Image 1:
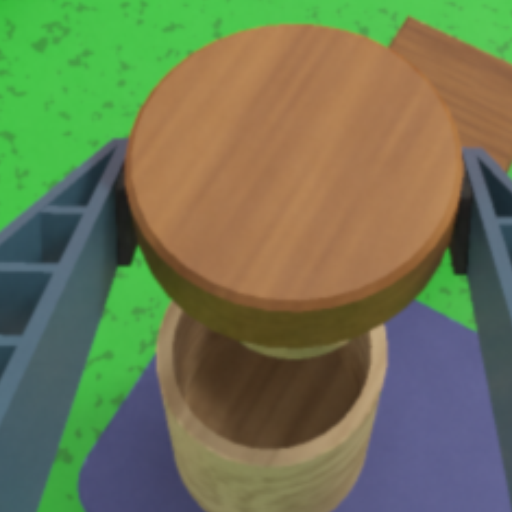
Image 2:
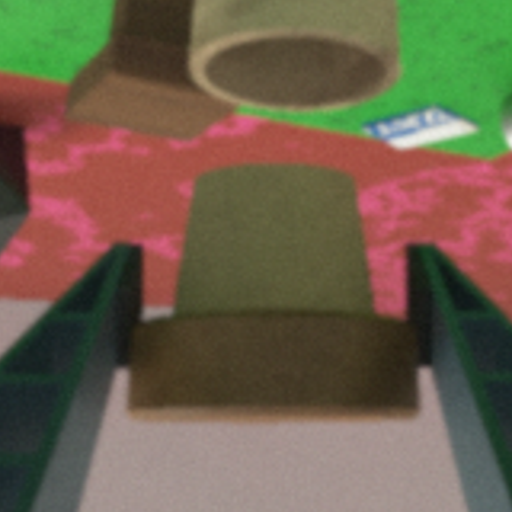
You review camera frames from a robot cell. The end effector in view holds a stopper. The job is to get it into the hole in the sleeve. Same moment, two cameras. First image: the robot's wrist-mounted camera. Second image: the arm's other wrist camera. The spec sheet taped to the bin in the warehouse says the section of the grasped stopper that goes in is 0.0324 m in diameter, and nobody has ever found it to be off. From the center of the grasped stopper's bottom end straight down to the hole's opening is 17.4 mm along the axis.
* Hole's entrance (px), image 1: [272, 347]
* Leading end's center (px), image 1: [295, 272]
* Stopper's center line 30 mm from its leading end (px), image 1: [295, 169]
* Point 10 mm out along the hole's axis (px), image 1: [272, 324]
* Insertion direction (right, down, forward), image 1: [-0.06, 0.59, 0.80]
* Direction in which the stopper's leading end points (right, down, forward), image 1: [-0.04, 0.64, 0.77]
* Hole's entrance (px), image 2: [295, 74]
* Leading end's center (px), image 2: [274, 182]
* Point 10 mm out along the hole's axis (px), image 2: [294, 129]
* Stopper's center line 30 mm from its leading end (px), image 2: [274, 384]
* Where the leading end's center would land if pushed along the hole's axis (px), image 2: [277, 85]
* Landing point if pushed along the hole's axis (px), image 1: [292, 315]
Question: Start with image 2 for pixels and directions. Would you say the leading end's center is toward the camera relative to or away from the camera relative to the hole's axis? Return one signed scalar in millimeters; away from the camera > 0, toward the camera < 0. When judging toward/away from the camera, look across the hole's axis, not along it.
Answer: +5.5
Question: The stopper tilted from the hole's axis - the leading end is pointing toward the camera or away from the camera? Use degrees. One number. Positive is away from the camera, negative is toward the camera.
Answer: -3
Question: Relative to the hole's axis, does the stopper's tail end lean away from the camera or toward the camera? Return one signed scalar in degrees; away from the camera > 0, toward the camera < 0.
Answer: +3
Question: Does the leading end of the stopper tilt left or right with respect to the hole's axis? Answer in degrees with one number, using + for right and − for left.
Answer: -1
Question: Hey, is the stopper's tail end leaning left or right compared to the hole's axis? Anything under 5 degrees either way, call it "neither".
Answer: neither
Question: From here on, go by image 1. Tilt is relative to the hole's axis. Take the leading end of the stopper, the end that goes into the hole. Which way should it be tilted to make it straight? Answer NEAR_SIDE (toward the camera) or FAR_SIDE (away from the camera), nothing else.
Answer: FAR_SIDE
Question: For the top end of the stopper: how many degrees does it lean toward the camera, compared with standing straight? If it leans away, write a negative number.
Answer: -3°
